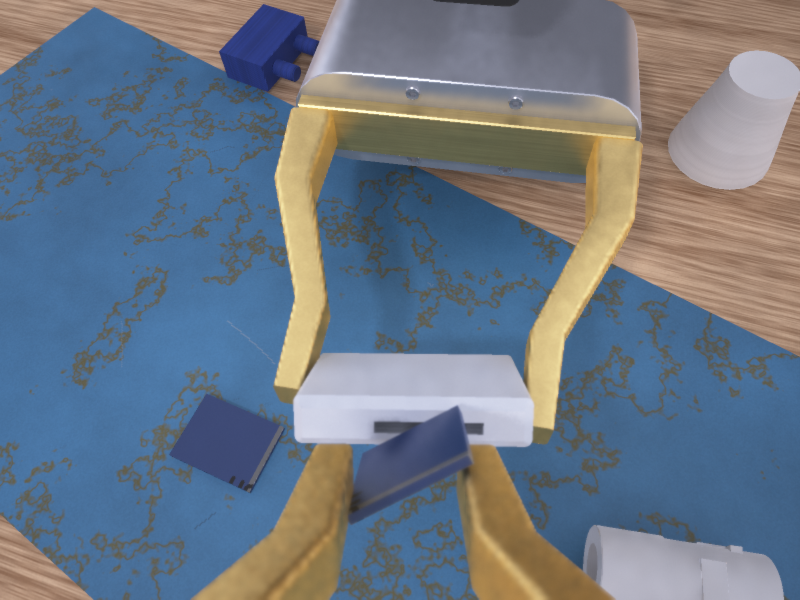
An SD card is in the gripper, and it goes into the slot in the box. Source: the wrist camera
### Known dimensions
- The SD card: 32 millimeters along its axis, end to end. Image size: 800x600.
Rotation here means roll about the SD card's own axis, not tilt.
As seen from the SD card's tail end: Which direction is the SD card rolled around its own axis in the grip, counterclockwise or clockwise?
Counterclockwise

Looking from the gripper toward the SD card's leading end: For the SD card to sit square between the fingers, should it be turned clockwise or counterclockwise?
Clockwise

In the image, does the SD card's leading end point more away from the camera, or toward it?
Away

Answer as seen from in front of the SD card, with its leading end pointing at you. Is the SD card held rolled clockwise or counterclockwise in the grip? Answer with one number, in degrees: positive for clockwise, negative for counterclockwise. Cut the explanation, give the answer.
28
